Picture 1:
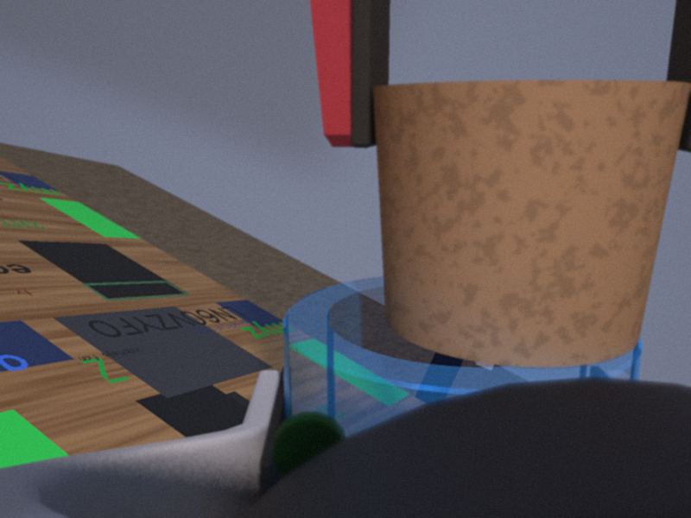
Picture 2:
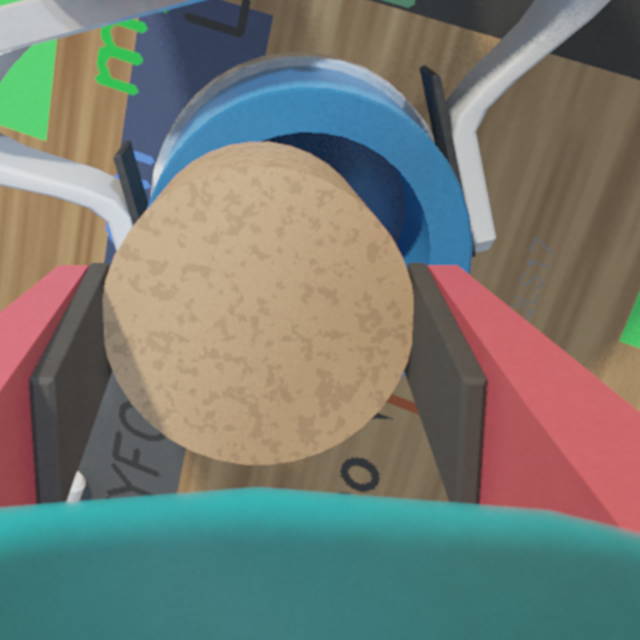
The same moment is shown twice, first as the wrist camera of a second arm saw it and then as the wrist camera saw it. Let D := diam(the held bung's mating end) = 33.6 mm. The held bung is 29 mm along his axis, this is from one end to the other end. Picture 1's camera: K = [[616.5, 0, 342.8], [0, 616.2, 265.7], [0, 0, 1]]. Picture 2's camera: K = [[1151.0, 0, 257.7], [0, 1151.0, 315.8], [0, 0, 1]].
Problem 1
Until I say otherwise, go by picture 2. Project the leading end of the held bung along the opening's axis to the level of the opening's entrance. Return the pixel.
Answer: [258, 256]

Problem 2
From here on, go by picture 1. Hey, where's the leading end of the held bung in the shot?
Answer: [506, 319]

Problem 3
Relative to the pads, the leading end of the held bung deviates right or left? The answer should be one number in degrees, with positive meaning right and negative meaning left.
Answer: 0

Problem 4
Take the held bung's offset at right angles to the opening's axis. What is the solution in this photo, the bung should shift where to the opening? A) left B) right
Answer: A

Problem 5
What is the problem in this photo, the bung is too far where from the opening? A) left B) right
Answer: B

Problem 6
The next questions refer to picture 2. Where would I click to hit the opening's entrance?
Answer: [307, 255]

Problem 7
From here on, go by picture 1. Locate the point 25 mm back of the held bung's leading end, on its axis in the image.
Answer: [519, 123]

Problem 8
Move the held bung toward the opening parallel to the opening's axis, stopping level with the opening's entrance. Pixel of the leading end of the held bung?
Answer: [506, 320]

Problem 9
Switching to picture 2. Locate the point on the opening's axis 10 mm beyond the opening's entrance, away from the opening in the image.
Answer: [310, 274]

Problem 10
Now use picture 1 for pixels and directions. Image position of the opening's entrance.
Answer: [453, 316]

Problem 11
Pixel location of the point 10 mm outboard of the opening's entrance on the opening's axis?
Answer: [457, 243]

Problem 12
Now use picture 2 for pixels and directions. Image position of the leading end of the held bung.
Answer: [258, 256]

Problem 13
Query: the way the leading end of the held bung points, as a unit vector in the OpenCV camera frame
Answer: [0.00, -0.30, 0.95]

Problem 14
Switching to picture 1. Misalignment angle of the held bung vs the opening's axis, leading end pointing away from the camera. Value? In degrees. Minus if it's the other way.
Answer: 0

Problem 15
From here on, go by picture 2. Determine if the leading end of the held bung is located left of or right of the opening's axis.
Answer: left
